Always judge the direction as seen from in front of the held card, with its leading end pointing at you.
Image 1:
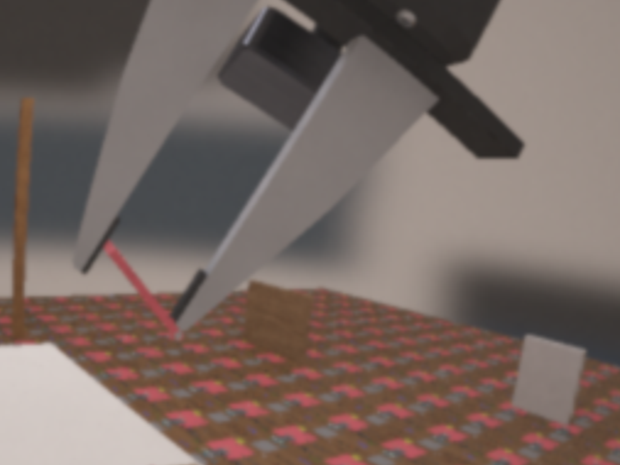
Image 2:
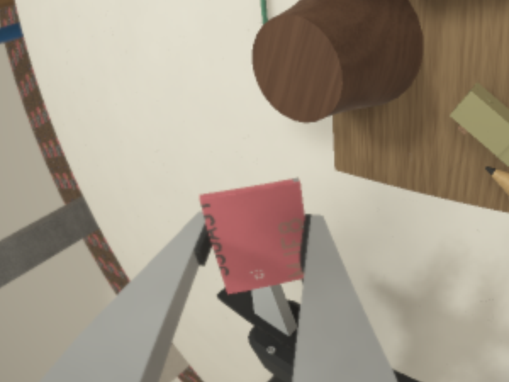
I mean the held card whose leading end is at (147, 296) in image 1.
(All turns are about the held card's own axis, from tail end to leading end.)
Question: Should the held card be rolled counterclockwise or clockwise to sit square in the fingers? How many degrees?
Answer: 20° counterclockwise
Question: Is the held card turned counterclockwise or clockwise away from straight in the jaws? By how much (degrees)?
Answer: 20° clockwise
